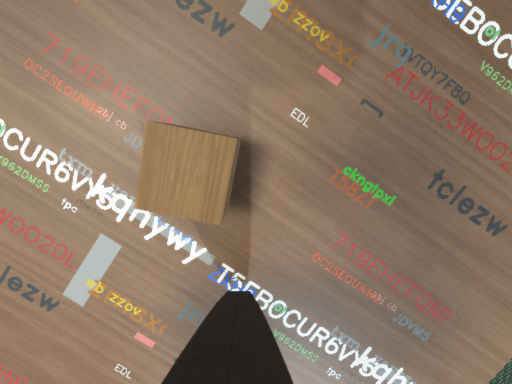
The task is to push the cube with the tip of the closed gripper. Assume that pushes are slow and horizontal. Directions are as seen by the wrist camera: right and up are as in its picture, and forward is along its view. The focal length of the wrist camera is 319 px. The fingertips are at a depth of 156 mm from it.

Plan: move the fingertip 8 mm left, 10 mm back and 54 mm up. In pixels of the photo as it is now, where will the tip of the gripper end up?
[219, 186]

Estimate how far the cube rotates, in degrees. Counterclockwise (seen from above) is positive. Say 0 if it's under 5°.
12
